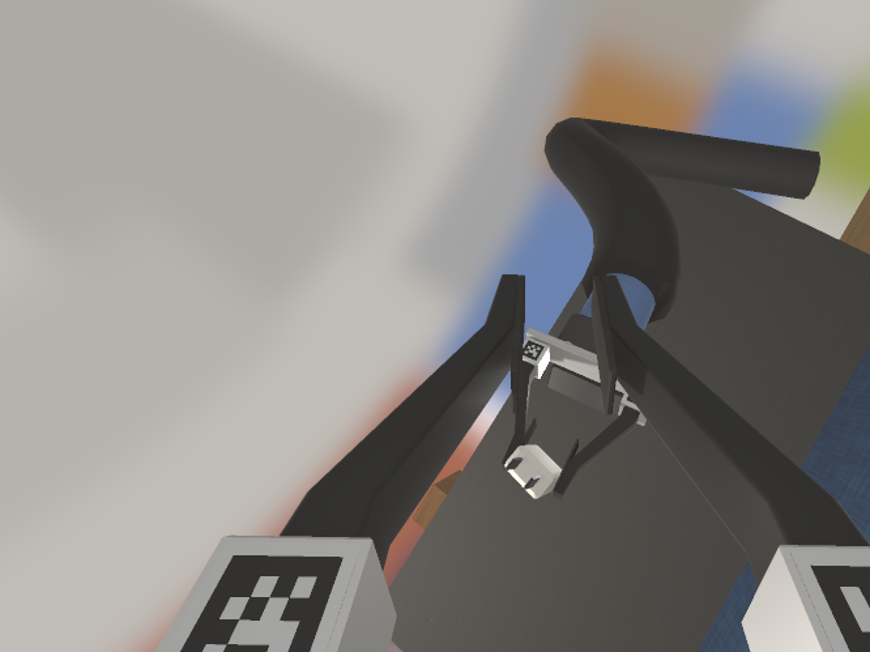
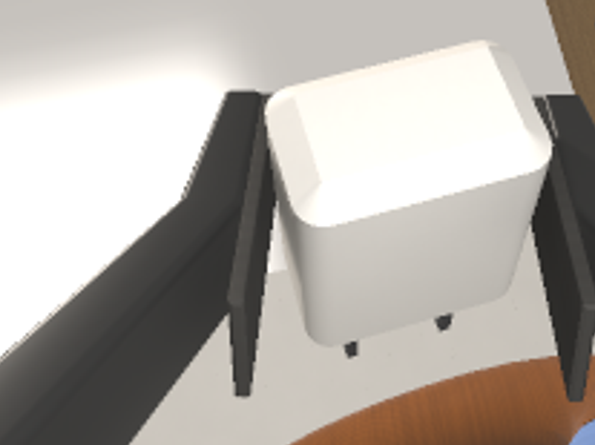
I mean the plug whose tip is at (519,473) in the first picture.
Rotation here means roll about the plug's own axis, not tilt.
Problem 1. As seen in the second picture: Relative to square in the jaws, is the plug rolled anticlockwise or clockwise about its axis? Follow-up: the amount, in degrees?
anticlockwise, 18 deg
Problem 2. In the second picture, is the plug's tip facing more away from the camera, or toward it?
away
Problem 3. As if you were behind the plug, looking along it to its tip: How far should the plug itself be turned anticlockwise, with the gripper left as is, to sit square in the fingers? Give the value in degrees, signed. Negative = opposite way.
-18
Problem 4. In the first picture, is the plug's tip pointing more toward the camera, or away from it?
toward
